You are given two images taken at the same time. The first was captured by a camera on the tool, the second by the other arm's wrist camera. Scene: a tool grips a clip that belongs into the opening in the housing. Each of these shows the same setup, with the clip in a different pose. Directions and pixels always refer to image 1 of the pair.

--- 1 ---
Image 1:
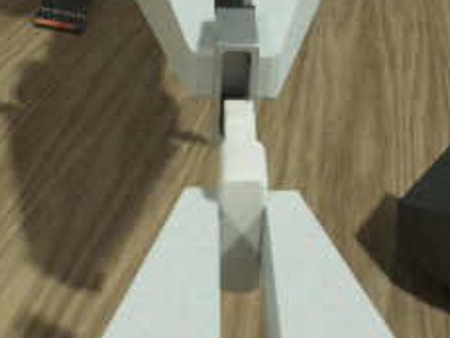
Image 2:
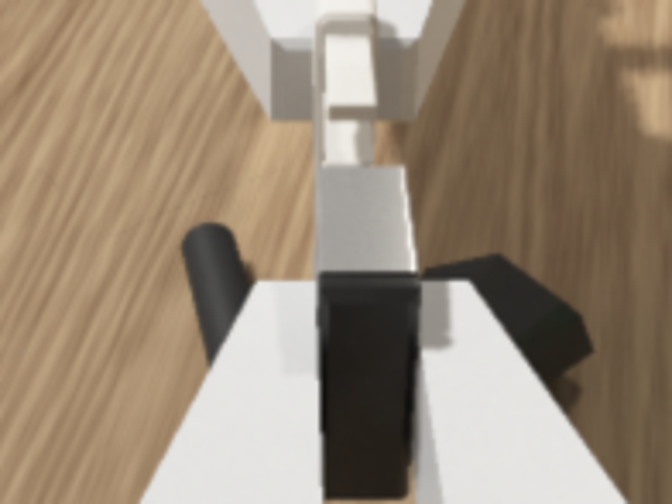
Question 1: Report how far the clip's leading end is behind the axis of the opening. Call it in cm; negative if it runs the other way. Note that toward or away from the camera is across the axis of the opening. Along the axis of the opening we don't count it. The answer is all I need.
0.00
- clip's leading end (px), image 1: [236, 144]
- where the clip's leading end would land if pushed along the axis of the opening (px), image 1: [234, 99]
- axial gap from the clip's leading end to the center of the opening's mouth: 2.22 cm

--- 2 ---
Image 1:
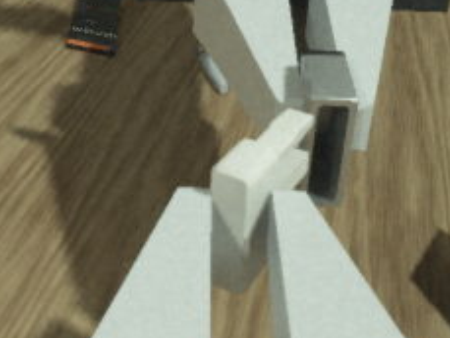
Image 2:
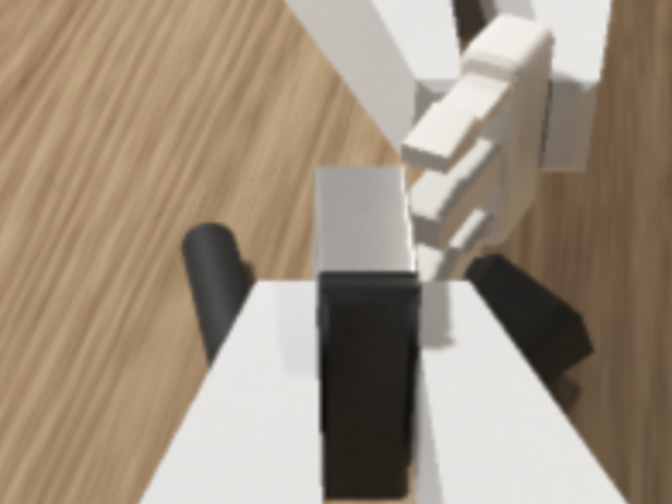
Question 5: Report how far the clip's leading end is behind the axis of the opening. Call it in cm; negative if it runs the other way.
-0.49
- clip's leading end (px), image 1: [295, 157]
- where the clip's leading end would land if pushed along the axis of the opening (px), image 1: [293, 144]
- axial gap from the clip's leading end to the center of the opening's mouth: 0.55 cm

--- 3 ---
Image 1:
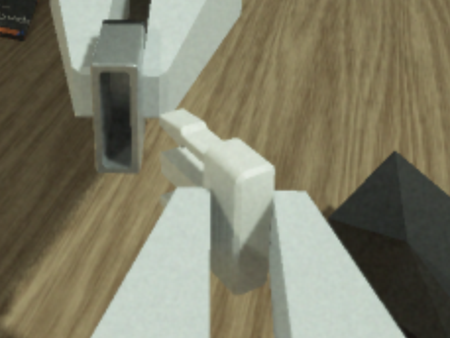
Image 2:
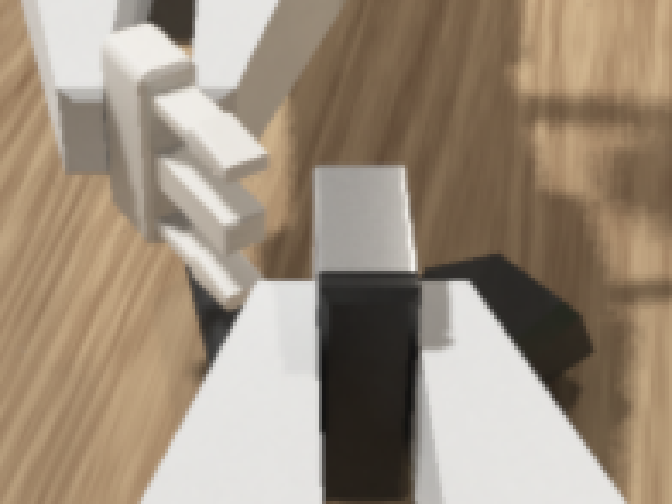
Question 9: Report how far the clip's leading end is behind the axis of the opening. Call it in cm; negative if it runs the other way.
+0.05
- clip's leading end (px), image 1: [171, 157]
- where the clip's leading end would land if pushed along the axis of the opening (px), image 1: [173, 131]
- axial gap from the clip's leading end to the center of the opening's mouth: 1.18 cm

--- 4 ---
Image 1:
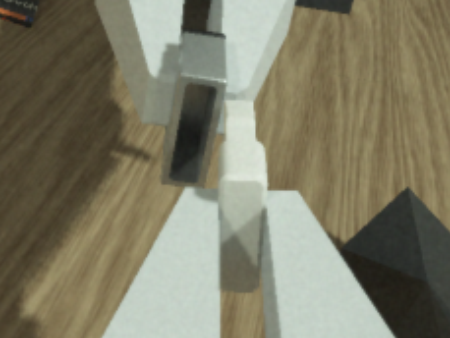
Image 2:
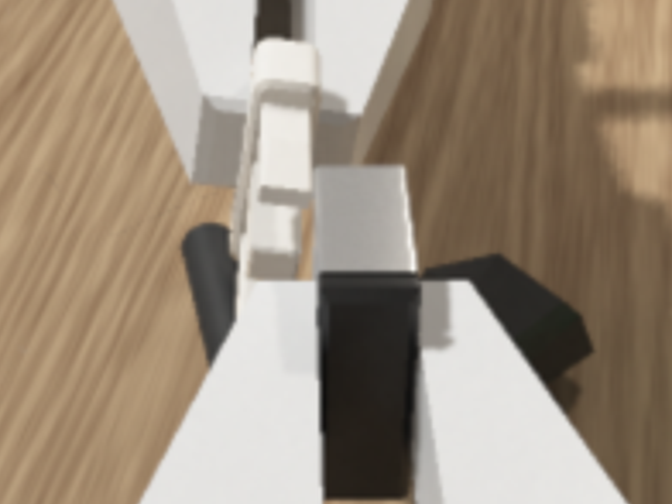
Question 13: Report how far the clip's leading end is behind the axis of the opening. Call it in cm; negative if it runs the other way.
+0.22
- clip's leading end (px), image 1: [236, 144]
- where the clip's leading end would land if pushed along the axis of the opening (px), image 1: [236, 142]
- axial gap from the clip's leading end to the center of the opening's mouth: 0.11 cm
